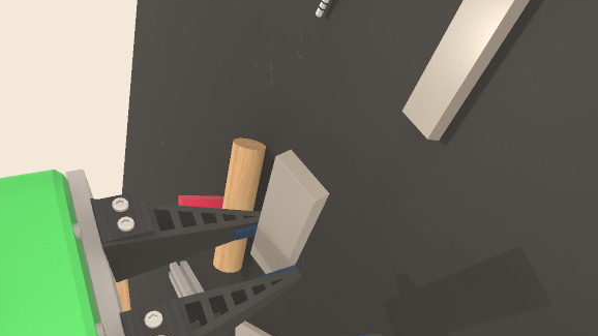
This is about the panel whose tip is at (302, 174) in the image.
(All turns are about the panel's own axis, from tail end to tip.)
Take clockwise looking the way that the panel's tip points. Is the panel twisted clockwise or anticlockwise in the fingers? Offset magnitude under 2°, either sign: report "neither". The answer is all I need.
Clockwise

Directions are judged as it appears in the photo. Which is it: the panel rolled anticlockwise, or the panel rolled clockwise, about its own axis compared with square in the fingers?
Anticlockwise

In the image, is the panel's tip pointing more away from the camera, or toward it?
Toward
